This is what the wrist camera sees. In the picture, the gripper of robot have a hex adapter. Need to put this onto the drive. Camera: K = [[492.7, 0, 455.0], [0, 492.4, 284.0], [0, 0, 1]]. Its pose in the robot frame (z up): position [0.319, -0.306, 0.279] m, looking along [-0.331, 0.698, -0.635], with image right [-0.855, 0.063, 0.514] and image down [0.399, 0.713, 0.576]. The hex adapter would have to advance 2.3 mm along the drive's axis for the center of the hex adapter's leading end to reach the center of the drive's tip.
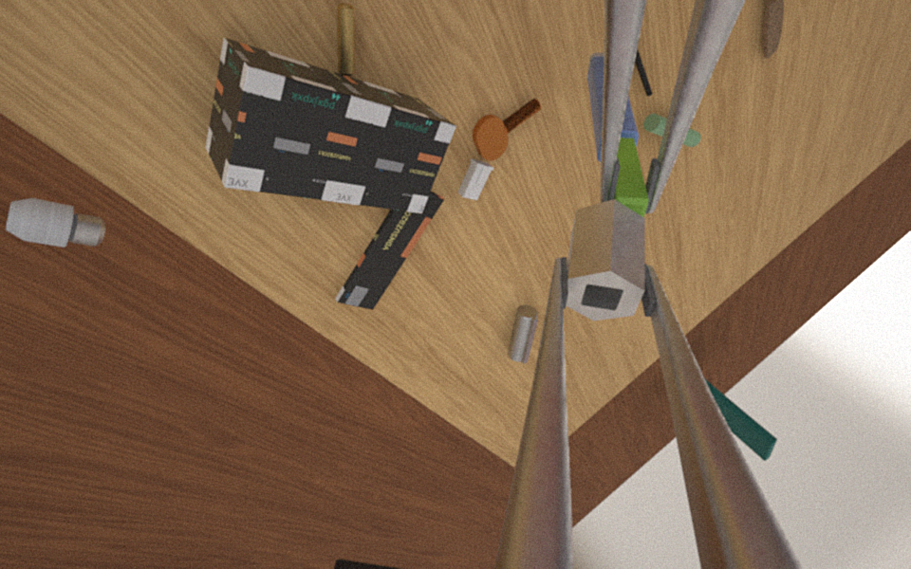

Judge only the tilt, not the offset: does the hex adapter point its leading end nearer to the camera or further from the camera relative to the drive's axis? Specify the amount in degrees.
Nearer, 5 degrees

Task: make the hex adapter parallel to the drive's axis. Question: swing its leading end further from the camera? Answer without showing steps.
Yes

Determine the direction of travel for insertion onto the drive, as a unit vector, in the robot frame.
[-0.63, 0.00, -0.78]

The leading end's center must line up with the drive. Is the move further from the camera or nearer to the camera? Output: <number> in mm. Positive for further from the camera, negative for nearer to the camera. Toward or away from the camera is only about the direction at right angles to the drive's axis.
-2.6

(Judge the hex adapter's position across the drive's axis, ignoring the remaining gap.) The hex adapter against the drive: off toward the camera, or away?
away

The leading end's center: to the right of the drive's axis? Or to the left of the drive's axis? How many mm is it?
Left, 9.7 mm

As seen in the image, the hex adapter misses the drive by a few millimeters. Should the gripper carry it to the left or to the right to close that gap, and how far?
To the right, 9.7 mm

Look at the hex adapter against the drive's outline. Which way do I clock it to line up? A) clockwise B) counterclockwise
B

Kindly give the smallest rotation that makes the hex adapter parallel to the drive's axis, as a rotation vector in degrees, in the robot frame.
[5, -6, -4]

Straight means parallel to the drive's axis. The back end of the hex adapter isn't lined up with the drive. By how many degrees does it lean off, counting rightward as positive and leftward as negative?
-8°

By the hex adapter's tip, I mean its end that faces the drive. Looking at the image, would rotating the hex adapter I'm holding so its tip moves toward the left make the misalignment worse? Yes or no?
No

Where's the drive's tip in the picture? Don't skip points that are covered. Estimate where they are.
[629, 213]

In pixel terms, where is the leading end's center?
[606, 226]

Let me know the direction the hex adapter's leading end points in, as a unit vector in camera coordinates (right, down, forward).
[0.23, -0.77, 0.59]

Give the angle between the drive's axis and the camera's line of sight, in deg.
37 degrees

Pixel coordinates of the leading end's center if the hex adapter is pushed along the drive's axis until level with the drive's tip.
[605, 223]

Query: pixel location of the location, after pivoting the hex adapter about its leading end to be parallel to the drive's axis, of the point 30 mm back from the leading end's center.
[612, 277]
